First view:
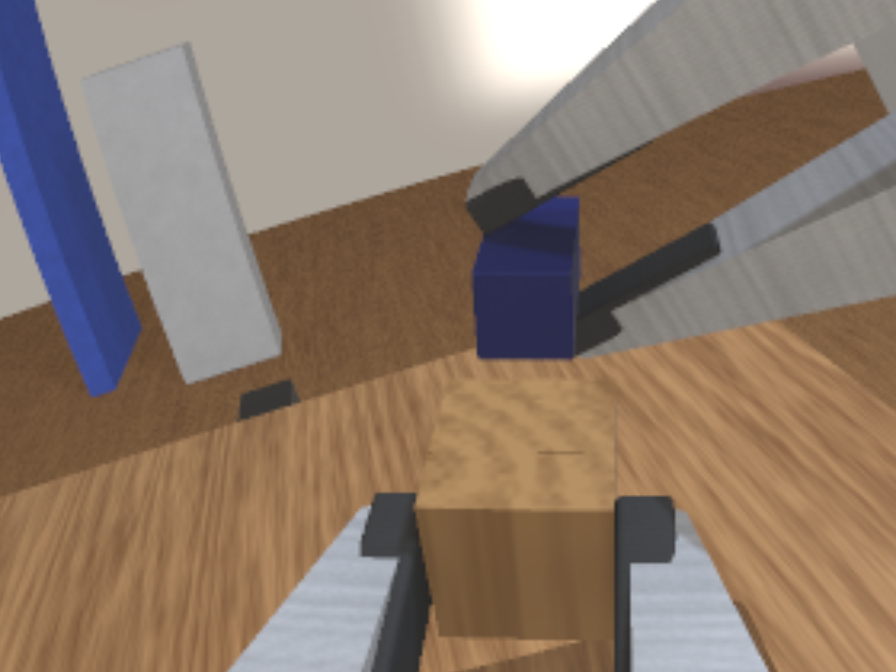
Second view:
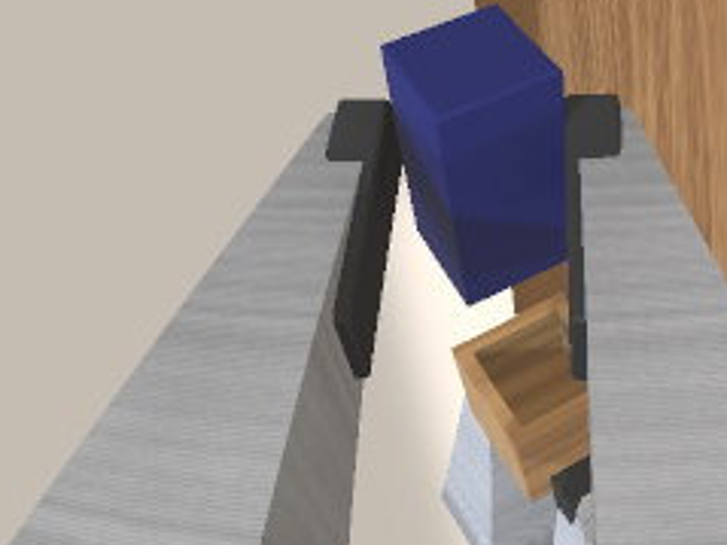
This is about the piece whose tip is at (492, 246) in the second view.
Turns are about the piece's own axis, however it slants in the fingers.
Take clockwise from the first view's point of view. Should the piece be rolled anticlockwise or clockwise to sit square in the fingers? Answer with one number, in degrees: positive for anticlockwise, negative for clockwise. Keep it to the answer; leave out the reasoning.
30.7
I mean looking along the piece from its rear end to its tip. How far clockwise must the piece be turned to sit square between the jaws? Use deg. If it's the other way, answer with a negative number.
30.7
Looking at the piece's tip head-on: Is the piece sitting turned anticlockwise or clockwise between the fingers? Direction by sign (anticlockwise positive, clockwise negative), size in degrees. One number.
-30.7
